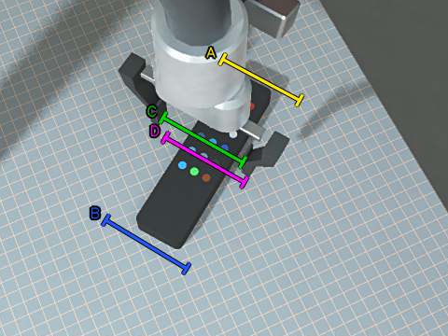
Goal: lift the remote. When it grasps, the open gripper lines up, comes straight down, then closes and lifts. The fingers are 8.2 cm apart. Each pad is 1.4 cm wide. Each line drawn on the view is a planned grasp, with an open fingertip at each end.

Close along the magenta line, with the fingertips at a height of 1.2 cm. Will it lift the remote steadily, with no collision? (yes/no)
yes
